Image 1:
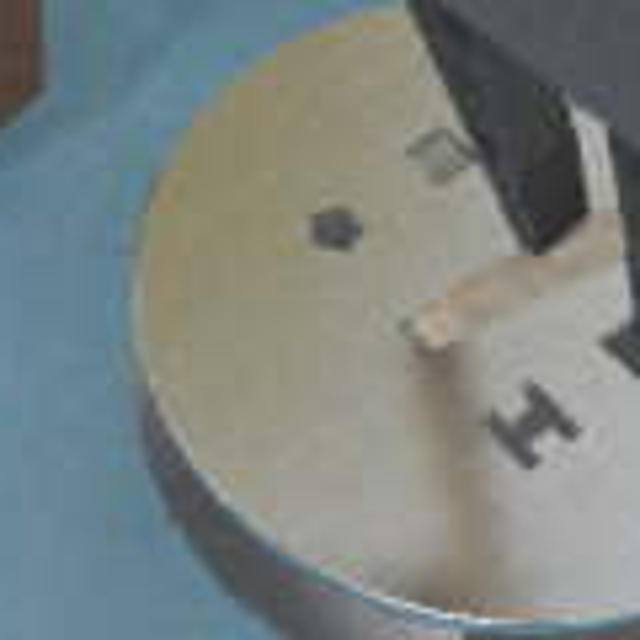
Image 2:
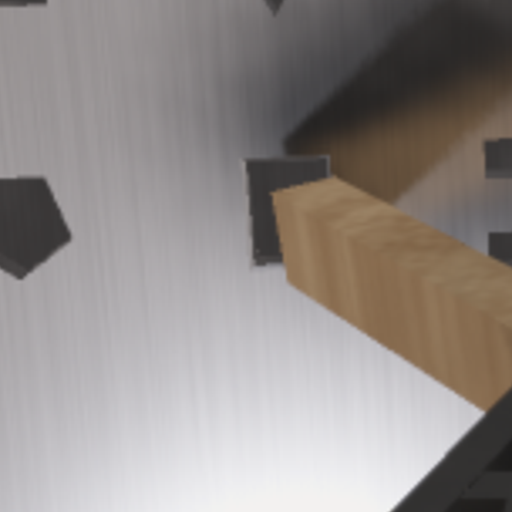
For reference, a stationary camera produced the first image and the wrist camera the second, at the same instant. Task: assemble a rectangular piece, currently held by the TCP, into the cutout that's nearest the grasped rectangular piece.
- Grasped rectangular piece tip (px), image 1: (439, 320)
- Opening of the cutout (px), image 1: (430, 324)
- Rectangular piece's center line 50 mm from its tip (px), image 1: (560, 259)
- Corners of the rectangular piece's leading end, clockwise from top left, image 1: (410, 322), (446, 290), (469, 317), (433, 350)
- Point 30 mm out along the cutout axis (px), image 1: (448, 221)
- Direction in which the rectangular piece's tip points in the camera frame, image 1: [-0.22, 0.23, 0.95]
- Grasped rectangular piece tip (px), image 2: (310, 229)
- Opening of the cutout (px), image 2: (289, 213)
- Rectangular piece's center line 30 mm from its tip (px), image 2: (462, 318)
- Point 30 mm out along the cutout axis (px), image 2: (258, 303)
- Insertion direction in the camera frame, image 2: [-0.16, -0.26, 0.95]
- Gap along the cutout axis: 0.005 m
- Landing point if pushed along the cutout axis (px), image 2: (313, 217)
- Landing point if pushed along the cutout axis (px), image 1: (437, 334)

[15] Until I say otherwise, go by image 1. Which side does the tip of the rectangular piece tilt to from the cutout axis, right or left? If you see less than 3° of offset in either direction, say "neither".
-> Left

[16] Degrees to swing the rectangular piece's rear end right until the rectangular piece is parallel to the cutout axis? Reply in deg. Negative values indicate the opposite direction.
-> -18

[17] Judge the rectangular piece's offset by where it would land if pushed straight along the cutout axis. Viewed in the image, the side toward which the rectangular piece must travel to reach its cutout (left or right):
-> Left

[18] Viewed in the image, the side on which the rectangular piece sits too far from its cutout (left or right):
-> Right

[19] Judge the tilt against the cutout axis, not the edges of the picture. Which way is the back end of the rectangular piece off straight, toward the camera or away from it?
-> Toward the camera, by 18°.

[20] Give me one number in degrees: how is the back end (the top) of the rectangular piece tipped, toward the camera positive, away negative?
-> +18°

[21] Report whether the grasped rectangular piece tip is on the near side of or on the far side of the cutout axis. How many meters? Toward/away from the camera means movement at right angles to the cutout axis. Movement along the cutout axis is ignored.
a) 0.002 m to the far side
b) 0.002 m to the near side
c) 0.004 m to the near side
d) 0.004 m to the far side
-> b

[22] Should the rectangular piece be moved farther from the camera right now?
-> Yes

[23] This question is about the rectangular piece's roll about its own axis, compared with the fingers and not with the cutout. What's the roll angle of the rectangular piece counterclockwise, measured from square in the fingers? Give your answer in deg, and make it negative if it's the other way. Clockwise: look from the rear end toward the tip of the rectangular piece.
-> 5
